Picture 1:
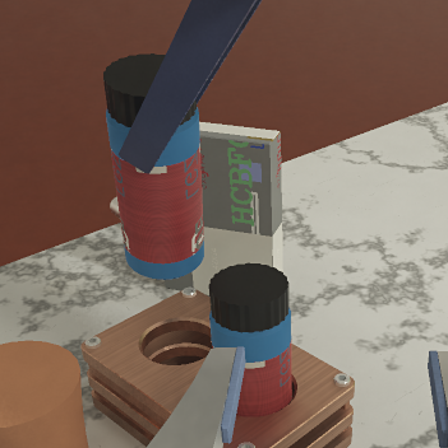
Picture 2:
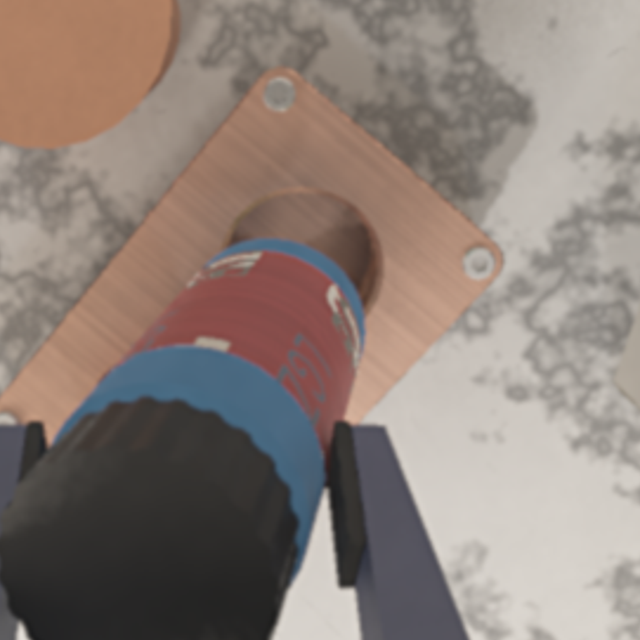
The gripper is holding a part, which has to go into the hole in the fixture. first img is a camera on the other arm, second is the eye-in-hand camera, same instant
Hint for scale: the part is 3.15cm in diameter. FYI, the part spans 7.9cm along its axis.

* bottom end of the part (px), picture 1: [165, 257]
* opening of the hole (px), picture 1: [179, 340]
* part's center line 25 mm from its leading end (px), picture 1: [161, 207]
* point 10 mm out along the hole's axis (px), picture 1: [177, 322]
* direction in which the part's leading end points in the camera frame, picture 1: [-0.08, 0.69, 0.72]
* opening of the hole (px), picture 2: [300, 269]
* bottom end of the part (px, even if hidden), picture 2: [275, 323]
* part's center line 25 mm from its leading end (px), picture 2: [245, 377]
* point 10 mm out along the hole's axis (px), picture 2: [300, 279]
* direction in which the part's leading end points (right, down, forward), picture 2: [0.26, -0.29, 0.92]
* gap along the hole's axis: 46.2 mm
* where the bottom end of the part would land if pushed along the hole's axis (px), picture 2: [278, 268]
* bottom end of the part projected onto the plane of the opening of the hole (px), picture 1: [176, 346]

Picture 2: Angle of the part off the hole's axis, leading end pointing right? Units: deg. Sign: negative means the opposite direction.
9

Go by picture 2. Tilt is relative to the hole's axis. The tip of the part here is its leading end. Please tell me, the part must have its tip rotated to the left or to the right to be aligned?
To the left.

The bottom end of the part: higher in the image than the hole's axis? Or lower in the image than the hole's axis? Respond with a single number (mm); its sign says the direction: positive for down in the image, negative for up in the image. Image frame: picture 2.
-0.2

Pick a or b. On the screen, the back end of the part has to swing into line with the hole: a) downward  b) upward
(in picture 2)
b

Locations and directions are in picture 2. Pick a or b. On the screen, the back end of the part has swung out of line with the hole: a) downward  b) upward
a

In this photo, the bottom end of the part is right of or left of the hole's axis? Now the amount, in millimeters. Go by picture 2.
4.8 mm left

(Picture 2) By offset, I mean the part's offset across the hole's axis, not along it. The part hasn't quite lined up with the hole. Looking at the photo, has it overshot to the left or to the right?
It has overshot to the left.
